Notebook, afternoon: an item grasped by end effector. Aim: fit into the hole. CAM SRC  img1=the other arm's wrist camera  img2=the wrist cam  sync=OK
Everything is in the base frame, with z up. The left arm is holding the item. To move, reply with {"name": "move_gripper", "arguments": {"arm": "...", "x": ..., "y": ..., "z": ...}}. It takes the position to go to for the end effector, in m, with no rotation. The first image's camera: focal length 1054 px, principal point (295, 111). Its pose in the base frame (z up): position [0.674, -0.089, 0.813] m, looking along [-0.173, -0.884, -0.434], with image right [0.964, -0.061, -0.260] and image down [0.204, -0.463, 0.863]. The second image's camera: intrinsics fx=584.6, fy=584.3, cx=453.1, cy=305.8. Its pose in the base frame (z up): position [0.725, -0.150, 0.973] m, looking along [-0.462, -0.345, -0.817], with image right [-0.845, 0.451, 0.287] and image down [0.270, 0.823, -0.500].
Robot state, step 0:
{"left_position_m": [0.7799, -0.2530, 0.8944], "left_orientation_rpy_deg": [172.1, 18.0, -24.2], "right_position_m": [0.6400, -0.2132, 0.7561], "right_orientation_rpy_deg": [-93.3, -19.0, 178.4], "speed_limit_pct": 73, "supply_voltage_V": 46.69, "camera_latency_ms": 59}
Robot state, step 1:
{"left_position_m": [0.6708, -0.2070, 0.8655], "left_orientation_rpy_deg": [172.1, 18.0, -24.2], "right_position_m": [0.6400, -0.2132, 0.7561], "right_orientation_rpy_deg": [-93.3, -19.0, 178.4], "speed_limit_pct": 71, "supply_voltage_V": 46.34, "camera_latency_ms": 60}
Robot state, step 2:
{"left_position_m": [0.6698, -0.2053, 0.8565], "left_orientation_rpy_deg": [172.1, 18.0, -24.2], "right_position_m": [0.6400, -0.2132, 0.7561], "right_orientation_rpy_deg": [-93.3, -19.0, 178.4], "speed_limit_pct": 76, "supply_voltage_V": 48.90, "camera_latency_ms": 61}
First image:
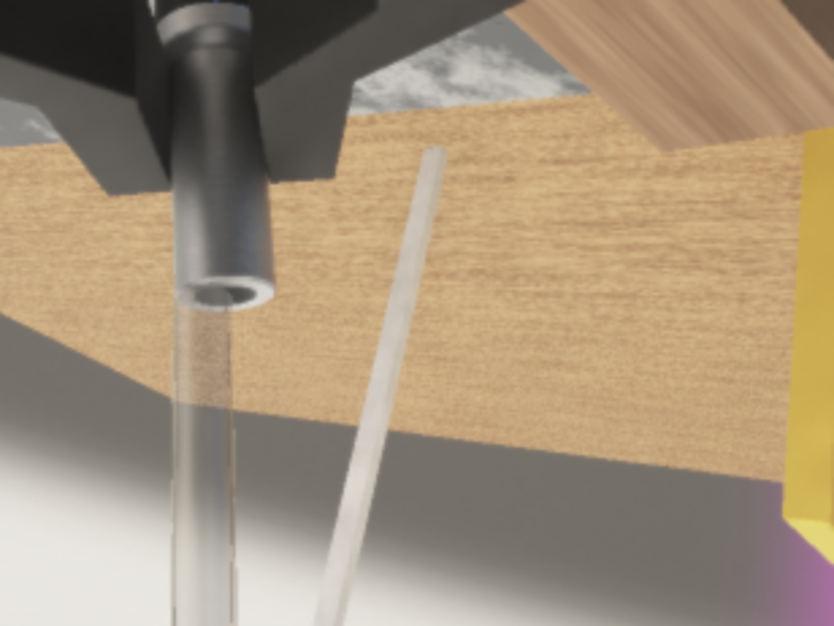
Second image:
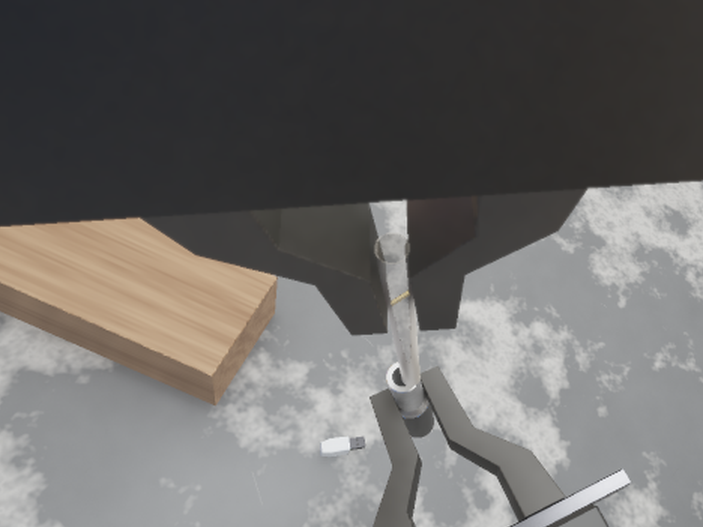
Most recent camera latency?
61 ms
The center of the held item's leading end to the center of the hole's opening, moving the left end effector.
{"name": "move_gripper", "arguments": {"arm": "left", "x": 0.6722, "y": -0.2071, "z": 0.8553}}
